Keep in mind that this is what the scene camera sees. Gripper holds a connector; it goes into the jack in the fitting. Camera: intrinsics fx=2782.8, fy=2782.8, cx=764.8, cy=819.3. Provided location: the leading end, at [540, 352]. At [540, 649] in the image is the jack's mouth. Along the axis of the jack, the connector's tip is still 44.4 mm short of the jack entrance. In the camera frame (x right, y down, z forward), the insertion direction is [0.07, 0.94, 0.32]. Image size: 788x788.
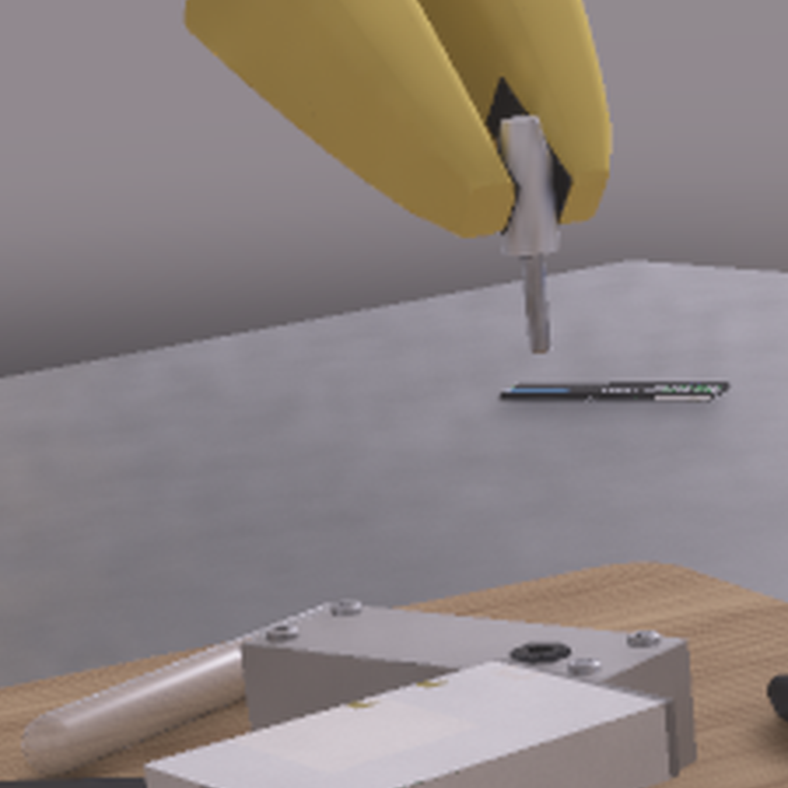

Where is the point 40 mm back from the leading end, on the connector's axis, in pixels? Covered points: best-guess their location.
[519, 125]
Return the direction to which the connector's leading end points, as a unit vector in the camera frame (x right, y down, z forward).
[0.07, 0.94, 0.32]
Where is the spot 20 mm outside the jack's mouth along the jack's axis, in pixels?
[529, 536]
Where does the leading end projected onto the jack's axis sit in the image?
[515, 392]
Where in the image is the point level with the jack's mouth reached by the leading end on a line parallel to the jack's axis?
[562, 592]
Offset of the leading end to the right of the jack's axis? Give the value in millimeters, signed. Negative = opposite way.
4.9
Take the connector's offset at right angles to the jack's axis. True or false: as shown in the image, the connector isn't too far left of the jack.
True
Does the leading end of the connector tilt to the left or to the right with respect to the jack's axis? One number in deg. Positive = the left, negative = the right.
0
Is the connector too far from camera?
Yes
